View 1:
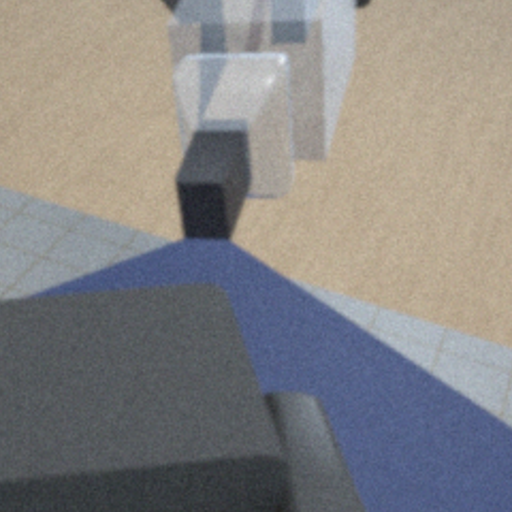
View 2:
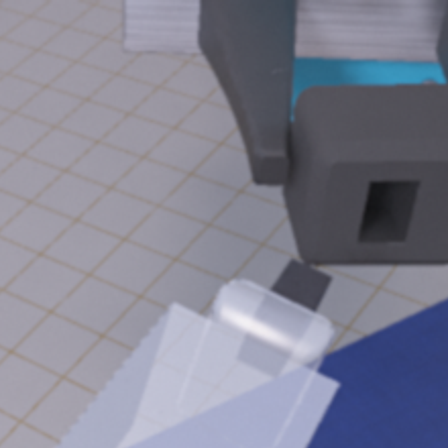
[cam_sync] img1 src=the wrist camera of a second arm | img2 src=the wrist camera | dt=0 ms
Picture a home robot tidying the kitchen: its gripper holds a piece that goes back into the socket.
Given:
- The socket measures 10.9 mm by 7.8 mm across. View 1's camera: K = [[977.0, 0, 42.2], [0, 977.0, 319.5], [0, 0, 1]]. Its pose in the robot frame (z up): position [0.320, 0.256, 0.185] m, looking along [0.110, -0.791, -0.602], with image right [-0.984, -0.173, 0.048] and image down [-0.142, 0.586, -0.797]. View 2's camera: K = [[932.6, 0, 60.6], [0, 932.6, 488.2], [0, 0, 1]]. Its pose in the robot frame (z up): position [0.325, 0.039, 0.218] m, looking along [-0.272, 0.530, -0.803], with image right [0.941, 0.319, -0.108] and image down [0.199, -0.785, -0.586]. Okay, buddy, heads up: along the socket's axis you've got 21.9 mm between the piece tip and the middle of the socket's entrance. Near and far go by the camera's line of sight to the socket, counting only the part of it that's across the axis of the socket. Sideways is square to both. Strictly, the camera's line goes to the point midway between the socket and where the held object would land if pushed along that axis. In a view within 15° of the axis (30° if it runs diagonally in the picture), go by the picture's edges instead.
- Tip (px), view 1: (202,211)
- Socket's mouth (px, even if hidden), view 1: (100,346)
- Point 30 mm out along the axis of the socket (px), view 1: (63,178)
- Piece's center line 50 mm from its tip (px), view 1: (274,26)
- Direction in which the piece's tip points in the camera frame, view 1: [-0.34, 0.67, -0.66]
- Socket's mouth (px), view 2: (388,213)
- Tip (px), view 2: (301,291)
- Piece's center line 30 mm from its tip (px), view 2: (223,412)
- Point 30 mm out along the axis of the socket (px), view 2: (433,320)
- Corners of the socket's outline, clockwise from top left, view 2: (370,182), (420,181), (405,243), (357,243)
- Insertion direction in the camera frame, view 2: [0.04, -0.70, 0.71]
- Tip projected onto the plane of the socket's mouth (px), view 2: (282,217)
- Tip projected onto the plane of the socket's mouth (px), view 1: (247,336)
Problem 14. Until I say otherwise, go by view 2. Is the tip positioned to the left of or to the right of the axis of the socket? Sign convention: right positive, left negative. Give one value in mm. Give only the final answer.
-15.5
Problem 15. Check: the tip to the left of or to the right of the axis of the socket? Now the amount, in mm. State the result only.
Left, 15.5 mm
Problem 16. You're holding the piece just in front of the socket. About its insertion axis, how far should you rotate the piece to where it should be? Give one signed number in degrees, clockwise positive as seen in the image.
-13°
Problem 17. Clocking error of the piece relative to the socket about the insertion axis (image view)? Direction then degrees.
CW 13 deg
